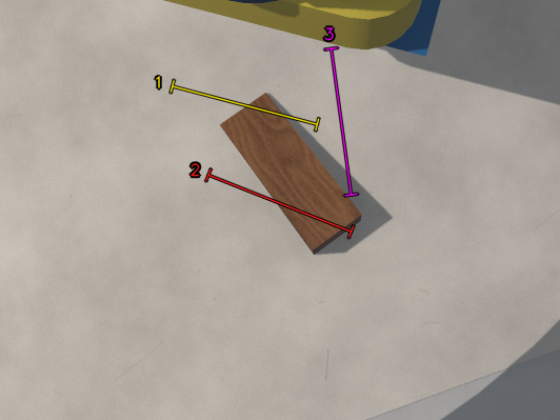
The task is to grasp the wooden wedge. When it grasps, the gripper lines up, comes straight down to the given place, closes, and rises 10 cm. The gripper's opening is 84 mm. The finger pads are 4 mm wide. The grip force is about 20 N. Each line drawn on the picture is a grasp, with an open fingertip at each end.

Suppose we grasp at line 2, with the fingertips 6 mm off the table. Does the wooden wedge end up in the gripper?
No
